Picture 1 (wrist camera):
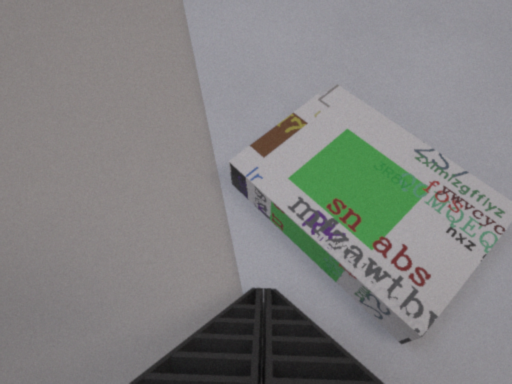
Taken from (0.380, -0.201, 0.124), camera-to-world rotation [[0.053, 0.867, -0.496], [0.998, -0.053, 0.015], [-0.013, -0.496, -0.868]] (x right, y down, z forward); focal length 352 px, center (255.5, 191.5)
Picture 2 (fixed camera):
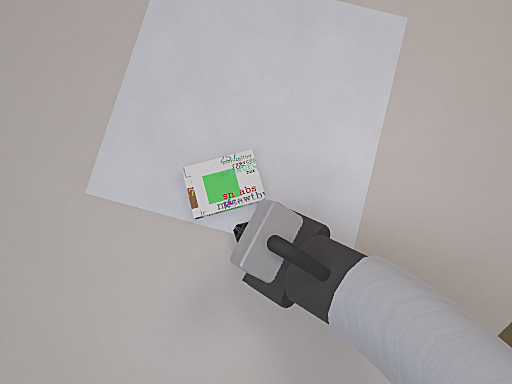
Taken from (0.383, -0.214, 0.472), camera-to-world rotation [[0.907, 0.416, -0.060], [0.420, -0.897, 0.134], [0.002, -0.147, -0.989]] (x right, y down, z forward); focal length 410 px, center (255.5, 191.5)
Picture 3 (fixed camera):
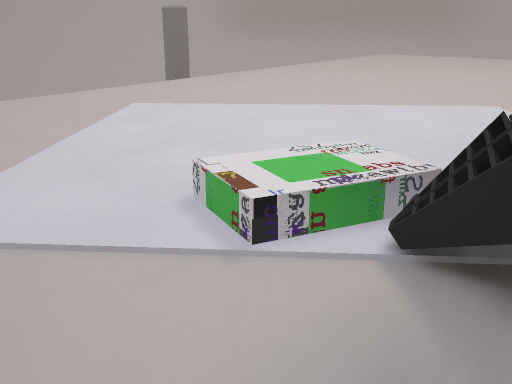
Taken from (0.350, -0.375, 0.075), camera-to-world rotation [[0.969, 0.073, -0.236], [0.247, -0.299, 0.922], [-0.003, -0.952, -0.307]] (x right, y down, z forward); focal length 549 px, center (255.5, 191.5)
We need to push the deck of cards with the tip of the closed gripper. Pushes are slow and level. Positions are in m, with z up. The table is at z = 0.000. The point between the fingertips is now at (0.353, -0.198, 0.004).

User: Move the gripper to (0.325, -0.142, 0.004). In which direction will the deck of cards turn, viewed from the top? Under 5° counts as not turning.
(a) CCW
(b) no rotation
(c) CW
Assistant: a

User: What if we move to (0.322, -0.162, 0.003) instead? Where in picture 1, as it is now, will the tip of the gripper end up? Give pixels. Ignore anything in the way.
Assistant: (352, 211)

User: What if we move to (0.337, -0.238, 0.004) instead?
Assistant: (147, 258)

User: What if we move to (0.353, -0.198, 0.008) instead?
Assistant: (263, 294)

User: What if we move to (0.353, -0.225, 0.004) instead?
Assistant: (181, 302)

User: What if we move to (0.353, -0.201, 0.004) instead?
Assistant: (255, 298)
